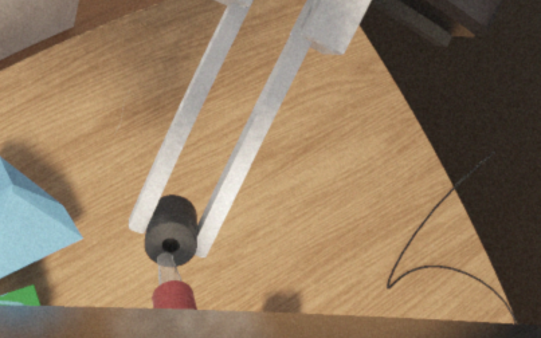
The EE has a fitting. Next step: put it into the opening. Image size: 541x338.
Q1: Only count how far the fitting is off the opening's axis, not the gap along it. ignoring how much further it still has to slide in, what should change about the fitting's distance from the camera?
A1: make it closer
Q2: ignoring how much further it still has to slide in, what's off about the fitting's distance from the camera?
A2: it's too far
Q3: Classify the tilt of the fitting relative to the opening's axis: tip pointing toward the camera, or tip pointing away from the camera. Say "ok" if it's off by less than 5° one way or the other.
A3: ok
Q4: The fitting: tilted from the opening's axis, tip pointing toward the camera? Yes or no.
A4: Yes
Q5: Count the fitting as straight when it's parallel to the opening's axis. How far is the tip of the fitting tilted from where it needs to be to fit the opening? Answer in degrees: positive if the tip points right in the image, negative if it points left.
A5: -9°
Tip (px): [165, 258]
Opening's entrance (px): [170, 245]
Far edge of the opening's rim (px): [170, 252]
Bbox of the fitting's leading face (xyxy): [157, 252, 172, 264]
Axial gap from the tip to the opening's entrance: 4.3 mm
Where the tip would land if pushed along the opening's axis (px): [165, 252]
